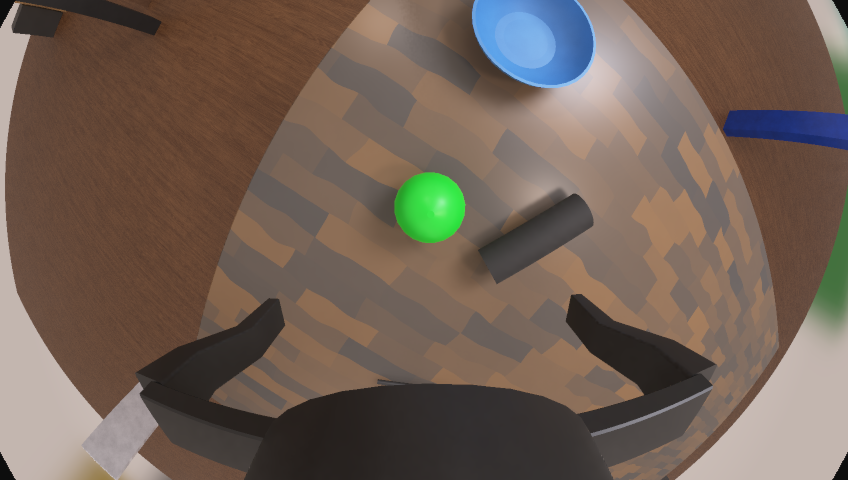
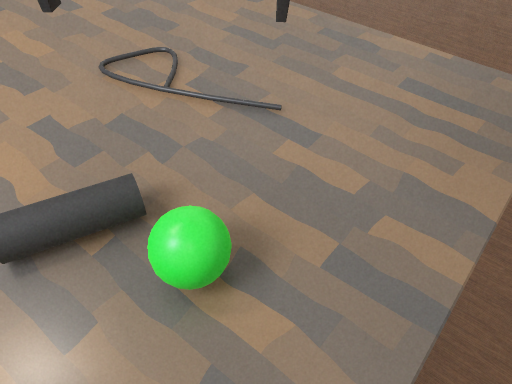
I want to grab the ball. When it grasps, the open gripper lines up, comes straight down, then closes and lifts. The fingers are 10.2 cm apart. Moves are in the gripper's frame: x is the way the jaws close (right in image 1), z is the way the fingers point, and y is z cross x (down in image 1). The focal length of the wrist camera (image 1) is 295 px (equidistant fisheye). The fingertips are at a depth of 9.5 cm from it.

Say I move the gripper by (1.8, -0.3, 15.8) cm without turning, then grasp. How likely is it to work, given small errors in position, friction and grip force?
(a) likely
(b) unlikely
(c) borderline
c

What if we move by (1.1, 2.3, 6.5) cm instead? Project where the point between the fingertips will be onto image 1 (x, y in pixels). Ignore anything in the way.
(444, 292)

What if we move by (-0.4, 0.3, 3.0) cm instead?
(415, 286)
